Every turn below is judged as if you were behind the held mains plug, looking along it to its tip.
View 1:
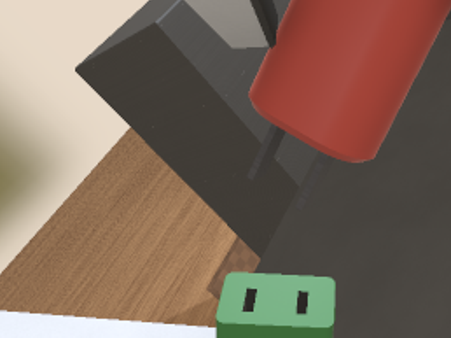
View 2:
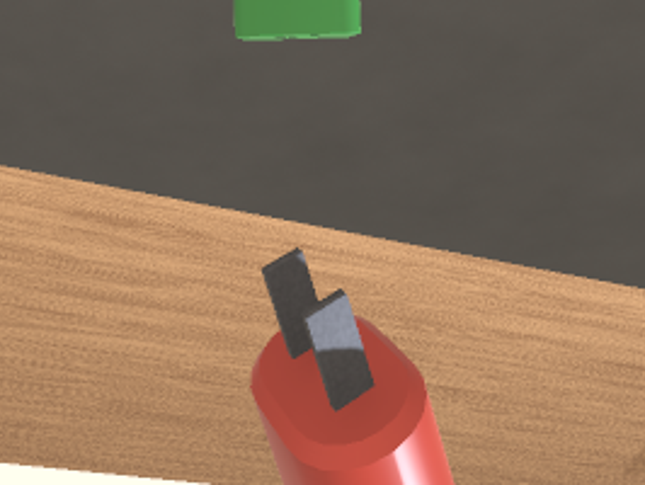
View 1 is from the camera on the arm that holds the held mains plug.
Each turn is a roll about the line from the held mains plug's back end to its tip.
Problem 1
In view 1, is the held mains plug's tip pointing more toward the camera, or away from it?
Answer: Away

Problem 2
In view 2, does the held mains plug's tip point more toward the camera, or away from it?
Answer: Toward

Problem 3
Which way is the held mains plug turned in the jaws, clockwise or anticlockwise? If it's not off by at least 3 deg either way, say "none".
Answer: Clockwise
